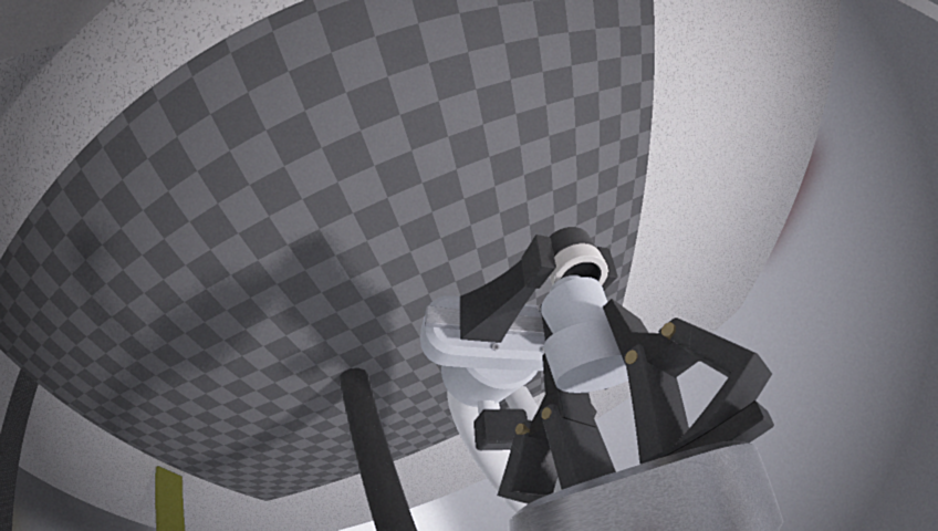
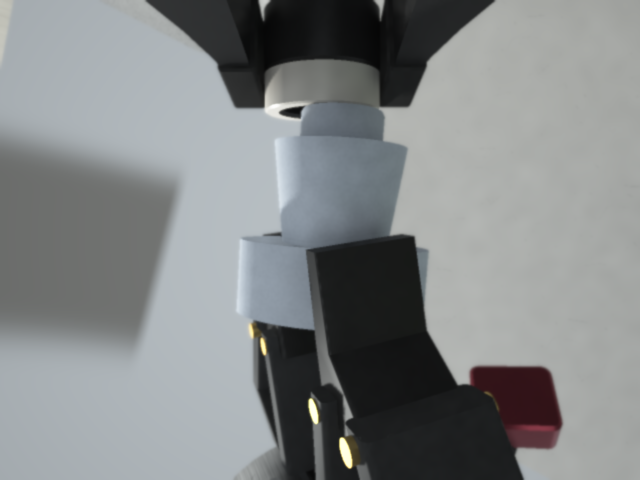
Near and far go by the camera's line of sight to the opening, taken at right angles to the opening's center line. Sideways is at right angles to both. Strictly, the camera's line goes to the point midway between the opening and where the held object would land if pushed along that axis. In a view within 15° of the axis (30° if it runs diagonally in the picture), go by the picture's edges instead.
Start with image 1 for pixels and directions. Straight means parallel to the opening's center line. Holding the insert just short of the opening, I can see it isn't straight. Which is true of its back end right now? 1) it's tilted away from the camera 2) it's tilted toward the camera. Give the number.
1

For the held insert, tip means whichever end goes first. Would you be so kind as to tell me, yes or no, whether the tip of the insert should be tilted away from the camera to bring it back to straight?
Yes

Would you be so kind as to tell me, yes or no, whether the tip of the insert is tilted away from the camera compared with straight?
No

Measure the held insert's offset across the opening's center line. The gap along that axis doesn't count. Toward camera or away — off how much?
1.9 mm away from the camera.

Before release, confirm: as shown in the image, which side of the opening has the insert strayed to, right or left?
Left

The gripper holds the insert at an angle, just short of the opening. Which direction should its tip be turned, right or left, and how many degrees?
Right, 2 degrees
